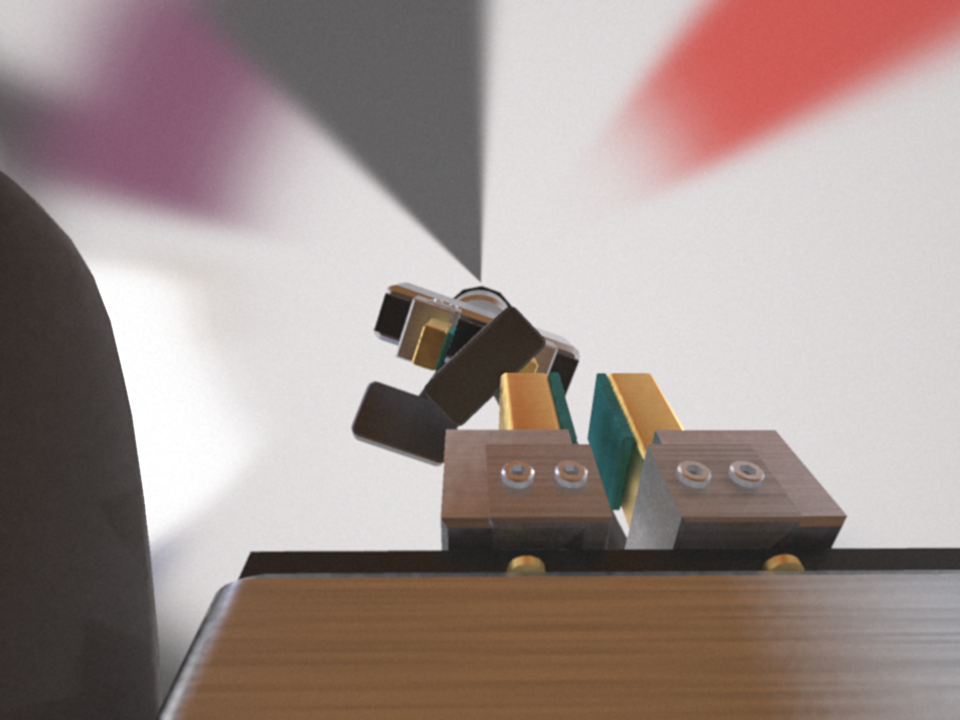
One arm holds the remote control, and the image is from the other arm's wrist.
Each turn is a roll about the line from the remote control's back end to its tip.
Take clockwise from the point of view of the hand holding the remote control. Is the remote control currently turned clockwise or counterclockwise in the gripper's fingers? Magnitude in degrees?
Counterclockwise, 27 degrees
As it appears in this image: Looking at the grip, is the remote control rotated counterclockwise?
No
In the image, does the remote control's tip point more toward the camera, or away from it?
Toward
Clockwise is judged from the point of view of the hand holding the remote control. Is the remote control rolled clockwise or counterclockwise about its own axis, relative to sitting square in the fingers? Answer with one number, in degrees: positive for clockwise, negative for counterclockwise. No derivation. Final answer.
-27
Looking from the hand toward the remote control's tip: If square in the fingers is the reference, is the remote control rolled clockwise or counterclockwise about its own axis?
Counterclockwise
